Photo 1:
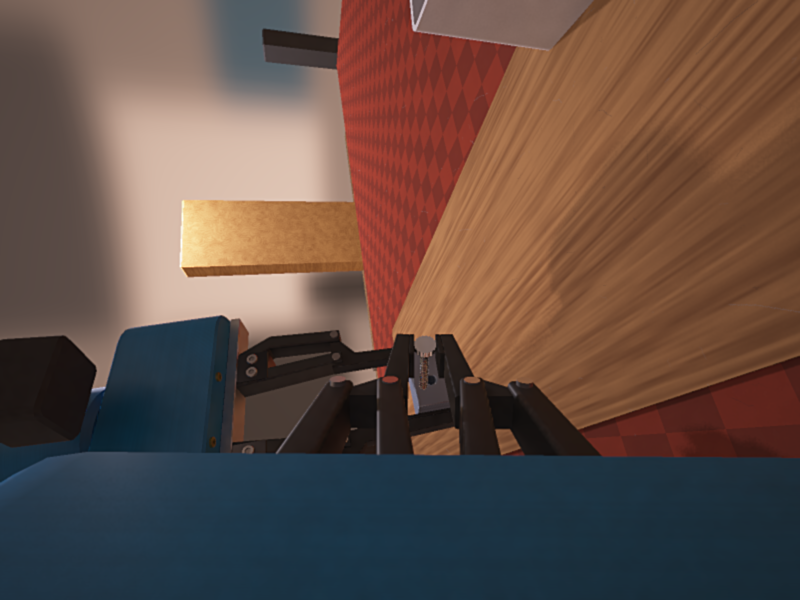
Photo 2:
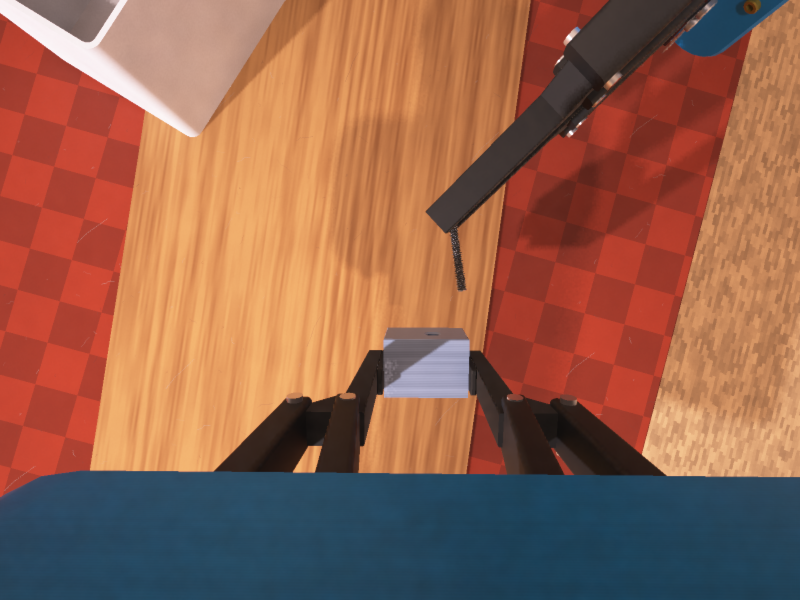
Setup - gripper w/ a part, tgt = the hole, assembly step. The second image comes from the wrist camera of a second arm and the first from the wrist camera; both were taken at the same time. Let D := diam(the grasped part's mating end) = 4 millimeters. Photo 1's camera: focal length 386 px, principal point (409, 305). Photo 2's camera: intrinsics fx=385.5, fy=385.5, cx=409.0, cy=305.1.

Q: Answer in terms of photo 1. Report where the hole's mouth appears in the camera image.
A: (430, 379)
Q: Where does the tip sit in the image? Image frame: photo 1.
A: (423, 386)
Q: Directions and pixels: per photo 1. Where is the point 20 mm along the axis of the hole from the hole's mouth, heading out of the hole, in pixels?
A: (433, 362)
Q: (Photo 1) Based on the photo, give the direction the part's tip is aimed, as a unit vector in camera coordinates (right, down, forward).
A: [0.00, 0.69, 0.72]
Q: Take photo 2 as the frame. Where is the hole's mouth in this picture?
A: (432, 333)
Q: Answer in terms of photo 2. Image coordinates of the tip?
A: (462, 290)
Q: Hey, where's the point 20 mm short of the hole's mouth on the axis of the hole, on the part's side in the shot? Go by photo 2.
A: (433, 284)
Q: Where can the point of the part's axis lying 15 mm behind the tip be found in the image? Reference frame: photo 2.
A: (456, 251)
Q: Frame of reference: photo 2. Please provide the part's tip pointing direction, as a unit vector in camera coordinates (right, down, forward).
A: [0.16, 0.98, 0.15]
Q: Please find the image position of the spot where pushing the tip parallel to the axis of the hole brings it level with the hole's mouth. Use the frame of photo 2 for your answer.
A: (460, 338)
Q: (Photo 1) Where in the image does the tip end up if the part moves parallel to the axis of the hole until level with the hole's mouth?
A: (421, 400)
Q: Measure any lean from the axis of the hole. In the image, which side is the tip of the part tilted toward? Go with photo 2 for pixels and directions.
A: Right
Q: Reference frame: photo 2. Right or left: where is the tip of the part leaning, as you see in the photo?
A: right
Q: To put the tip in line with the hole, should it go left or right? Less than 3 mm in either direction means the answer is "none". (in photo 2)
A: Left
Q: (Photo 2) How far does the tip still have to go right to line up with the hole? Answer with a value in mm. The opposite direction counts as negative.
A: -11.2
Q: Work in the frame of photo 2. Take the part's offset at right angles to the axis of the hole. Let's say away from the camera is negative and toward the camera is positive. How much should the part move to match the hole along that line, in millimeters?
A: -6.5 mm
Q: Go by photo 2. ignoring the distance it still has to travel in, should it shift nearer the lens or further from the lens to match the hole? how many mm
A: further from the lens, 6.5 mm
